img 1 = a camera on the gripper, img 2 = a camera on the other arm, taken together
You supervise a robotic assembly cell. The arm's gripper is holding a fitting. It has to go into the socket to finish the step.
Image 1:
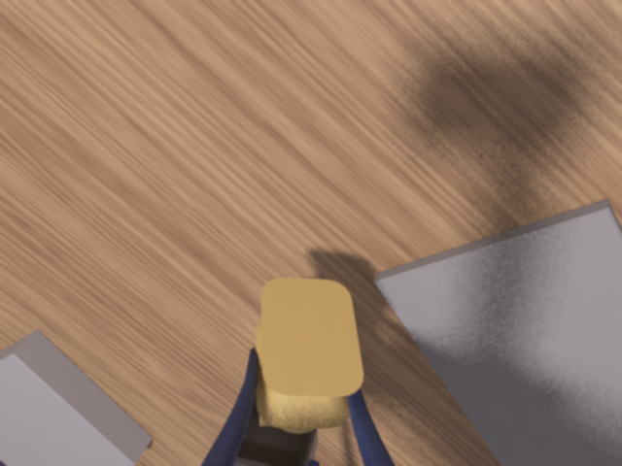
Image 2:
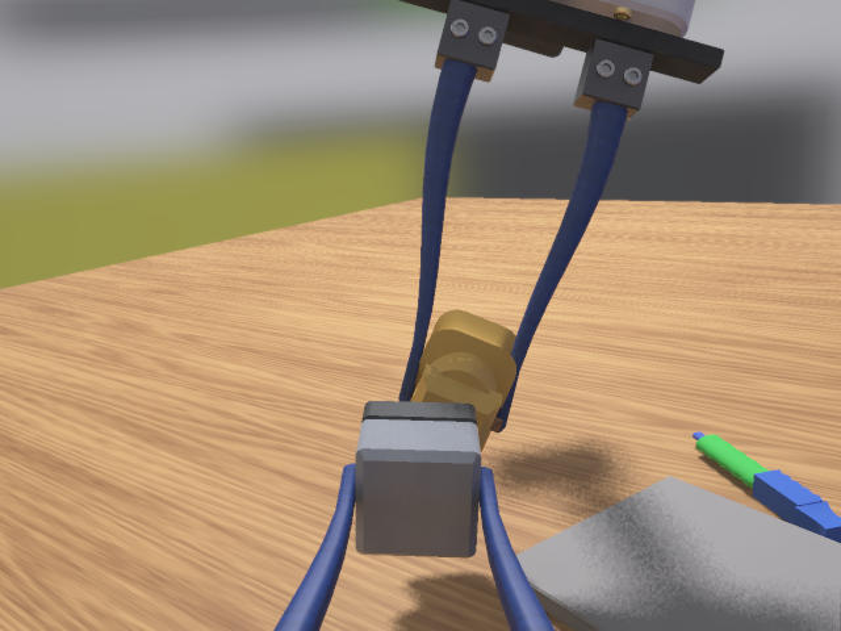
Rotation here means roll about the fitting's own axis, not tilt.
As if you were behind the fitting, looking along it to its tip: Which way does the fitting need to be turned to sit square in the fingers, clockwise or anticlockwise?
Clockwise

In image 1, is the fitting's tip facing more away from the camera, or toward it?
Away

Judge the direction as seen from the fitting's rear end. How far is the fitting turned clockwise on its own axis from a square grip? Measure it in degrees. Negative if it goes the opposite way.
-5
